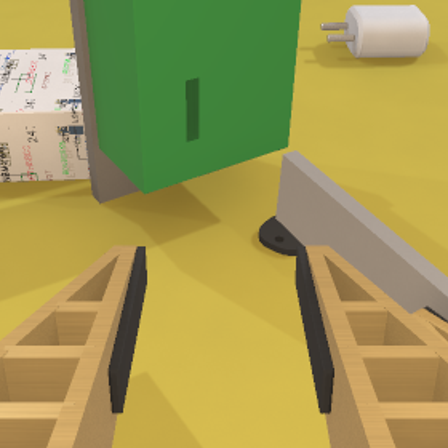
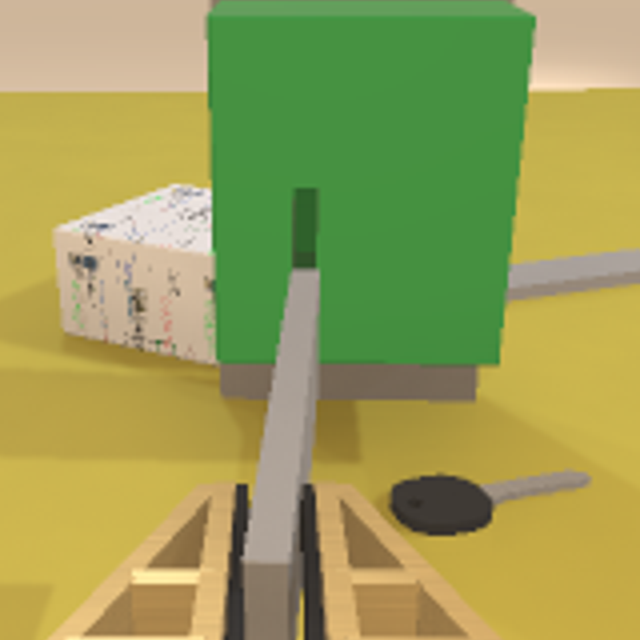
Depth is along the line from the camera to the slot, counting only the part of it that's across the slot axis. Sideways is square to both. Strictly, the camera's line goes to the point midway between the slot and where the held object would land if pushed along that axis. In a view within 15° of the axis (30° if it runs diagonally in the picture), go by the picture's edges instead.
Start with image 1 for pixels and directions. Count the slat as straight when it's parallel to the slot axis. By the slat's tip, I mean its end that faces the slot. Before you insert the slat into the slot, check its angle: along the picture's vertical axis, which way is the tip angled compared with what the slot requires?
Up

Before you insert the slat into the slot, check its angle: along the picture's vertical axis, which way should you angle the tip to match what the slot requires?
Down
